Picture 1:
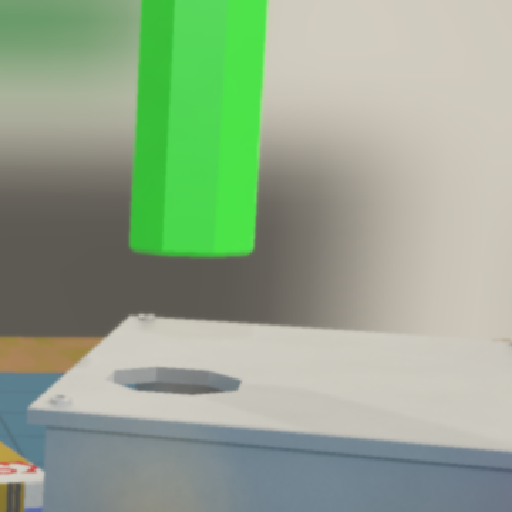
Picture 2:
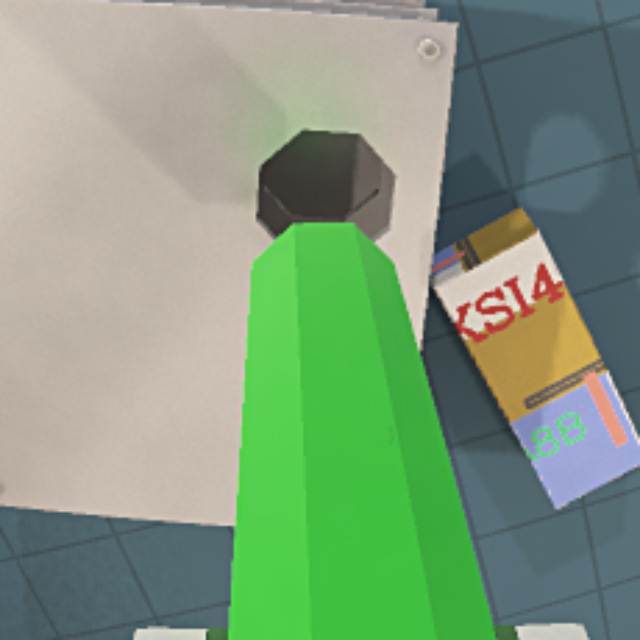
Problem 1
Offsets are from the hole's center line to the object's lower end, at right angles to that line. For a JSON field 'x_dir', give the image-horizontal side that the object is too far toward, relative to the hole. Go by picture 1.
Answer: right

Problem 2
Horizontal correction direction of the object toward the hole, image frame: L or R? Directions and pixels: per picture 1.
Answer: L

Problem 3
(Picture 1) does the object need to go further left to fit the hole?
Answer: yes

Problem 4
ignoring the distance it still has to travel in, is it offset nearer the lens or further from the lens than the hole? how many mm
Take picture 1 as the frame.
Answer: further from the lens, 9.1 mm

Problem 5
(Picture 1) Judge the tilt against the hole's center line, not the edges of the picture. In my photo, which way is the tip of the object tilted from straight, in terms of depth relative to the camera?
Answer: Toward the camera

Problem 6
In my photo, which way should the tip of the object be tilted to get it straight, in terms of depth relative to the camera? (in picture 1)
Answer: Away from the camera

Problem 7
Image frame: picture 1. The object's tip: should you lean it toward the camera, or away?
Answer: away
